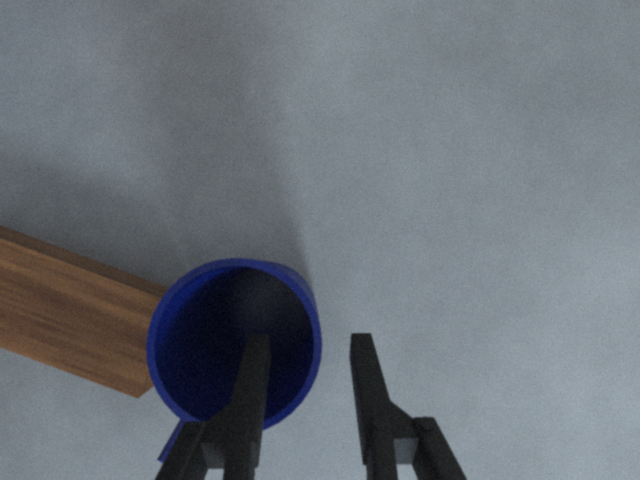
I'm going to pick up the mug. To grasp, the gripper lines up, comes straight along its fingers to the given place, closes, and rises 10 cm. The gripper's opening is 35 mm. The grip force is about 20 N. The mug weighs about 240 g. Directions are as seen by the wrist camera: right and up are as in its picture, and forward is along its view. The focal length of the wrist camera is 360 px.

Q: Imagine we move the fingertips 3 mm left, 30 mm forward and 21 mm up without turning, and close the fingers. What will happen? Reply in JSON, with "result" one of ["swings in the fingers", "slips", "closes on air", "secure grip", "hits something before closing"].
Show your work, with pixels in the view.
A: Open fingertips: (272, 289) and (339, 288)
Their height above the table: 74 mm
Way in: clear.
The fingers overlap it by 42 mm from their tips.
Width at the pads: 16 mm
Once gripped, the pads press on it about 20° from head-on.
Weight: about 240 g
Center of mass: (249, 333)
The pads can hold that.
Answer: {"result": "secure grip"}
